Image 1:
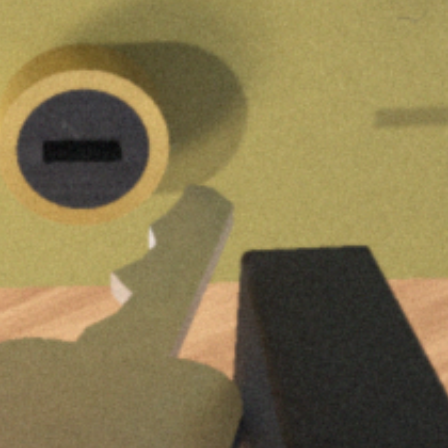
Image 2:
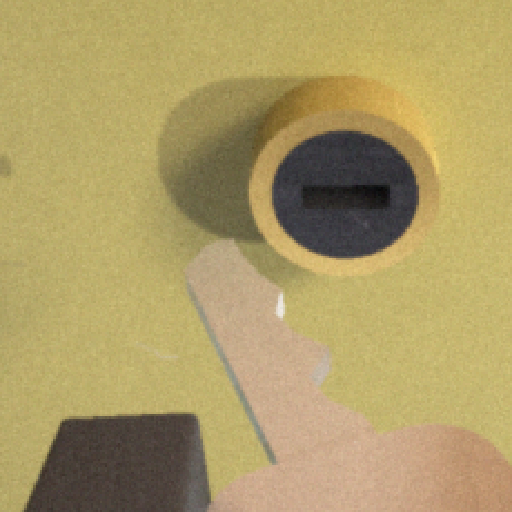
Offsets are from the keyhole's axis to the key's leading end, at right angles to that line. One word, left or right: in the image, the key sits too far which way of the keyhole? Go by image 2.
left
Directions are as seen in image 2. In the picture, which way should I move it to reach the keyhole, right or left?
right
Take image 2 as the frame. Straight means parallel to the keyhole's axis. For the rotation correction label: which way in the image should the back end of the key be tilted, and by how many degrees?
Left, 20°
